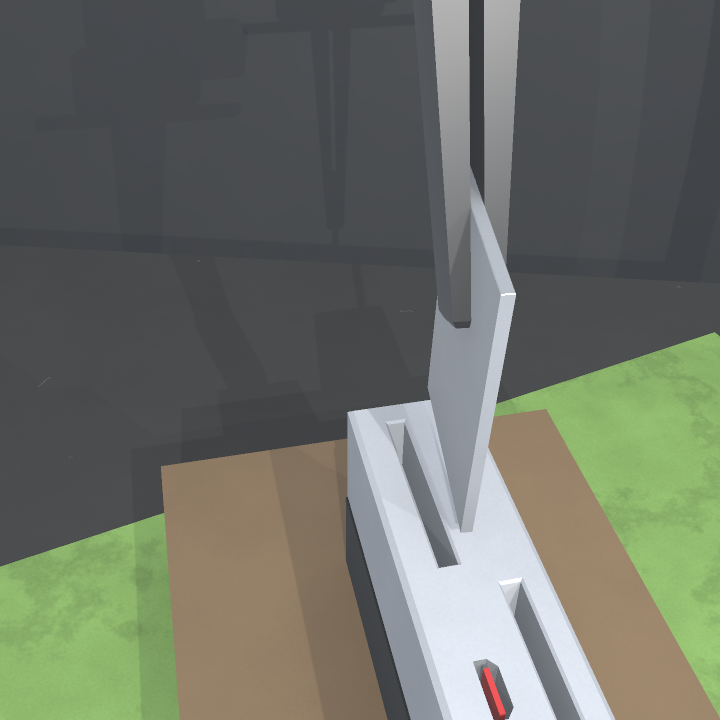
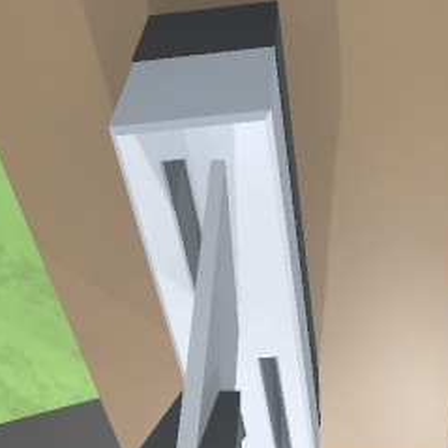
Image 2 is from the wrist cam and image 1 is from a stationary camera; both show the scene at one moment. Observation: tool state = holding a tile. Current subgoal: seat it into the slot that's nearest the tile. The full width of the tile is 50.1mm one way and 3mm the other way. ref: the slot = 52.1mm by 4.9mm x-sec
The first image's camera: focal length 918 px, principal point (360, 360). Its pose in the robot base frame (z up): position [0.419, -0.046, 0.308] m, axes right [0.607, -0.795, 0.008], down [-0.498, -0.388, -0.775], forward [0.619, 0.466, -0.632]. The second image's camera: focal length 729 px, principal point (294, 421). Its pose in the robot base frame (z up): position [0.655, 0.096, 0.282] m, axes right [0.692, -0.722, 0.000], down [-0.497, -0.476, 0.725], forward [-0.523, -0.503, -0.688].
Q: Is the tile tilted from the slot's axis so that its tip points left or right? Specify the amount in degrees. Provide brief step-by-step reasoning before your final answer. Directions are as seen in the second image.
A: Tip at (226, 253)
30 mm back along its center line: (218, 345)
If it were straight, that would be at (217, 335)
The difference has a component of 3.0 px right
At about 4.76 px/mm, that's 3.0 / 4.76 = 0.6 mm
Its back end leans asin(0.6 / 30) = 1° that way, so its tip points left
So: Left, 1°
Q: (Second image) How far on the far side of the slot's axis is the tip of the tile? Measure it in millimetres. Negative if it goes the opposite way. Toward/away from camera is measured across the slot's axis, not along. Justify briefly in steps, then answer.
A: The second image: tip at (226, 253), slot at (196, 260)
The first image: tip at (448, 454), slot at (420, 487)
Let g be the gap along the axis, d the offset away from the second image's camera, and s the offset to the right in the second image
s ≈ 7.0 mm
In the second image it looks -2.8 mm out along the axis: 0.57 g + 0.82 d - 0.03 s = -2.8
In the first image it looks 9.2 mm out along the axis: 0.68 g - 0.73 d + 0.01 s = 9.2
Solving: g = 5.7 mm, d = -7.2 mm
So: -7.2
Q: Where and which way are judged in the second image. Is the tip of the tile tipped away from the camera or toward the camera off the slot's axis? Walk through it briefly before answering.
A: Tip at (226, 253)
30 mm back along its center line: (218, 345)
If it were straight, that would be at (217, 335)
The difference has a component of 10.3 px away from the camera
At about 3.62 px/mm, that's 10.3 / 3.62 = 2.8 mm
Its back end leans asin(2.8 / 30) = 5° that way, so its tip points toward the camera
So: Toward
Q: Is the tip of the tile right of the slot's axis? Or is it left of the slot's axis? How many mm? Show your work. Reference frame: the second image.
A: Tip at (226, 253), slot at (196, 260)
Gap along the axis ≈ 5.7 mm
Pushed straight in, it lands at (228, 240)
Its miss has a component of 28.7 px right
Scale that way ≈ 4.1 px/mm
Offset = 28.7 / 4.1 = 7.0 mm
So: Right, 7.0 mm
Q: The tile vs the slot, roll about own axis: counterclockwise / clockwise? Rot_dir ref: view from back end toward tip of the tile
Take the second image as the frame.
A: Clockwise
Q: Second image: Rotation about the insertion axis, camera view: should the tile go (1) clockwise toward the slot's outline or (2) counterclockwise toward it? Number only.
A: 2
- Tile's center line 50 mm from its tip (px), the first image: (467, 315)
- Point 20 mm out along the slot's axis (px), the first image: (424, 432)
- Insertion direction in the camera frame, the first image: [-0.01, 0.78, 0.63]
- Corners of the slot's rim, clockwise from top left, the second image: (162, 162), (183, 160), (224, 339), (206, 341)
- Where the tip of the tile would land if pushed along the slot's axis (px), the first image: (446, 469)
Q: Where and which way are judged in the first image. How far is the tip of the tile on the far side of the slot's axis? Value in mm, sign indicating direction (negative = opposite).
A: 7.4
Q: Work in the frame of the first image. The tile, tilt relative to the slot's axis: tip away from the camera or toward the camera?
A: Away
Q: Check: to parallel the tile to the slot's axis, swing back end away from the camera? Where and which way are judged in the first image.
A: Yes
